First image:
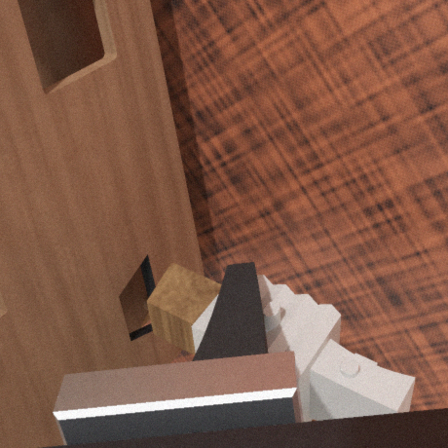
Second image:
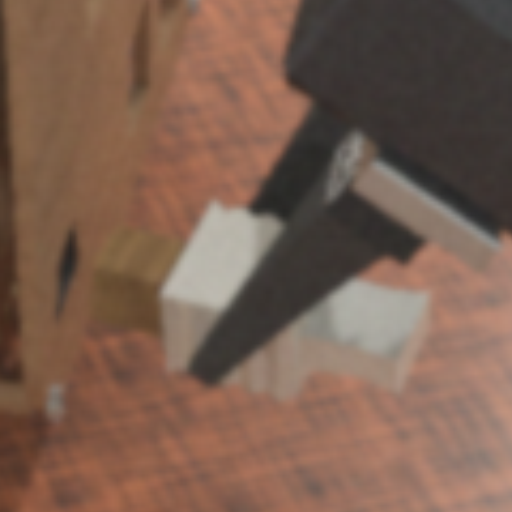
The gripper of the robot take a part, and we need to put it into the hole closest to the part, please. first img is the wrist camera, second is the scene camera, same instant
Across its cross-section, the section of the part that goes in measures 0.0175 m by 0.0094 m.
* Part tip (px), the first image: (162, 303)
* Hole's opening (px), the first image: (141, 304)
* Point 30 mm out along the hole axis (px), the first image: (255, 338)
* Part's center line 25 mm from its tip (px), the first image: (261, 350)
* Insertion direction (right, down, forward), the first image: [-0.84, -0.16, 0.51]
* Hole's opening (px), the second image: (66, 267)
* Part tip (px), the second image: (107, 265)
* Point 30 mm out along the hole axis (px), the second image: (239, 289)
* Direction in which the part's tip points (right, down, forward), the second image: [-0.94, -0.28, 0.20]
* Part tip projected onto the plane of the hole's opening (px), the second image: (69, 260)
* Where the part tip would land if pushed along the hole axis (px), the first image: (139, 296)
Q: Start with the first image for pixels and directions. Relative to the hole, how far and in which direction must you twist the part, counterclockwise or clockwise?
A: Twist it 9° clockwise.
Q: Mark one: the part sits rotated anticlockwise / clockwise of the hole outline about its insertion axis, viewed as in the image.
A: anticlockwise
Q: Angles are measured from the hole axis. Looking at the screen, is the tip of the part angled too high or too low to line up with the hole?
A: Too high
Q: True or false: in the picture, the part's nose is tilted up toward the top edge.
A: True
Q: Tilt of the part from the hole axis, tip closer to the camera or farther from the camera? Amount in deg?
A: 8° closer
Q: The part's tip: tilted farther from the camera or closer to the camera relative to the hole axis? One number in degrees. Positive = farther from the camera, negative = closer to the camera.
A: -8
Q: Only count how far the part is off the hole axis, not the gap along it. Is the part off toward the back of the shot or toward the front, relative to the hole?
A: Toward the front
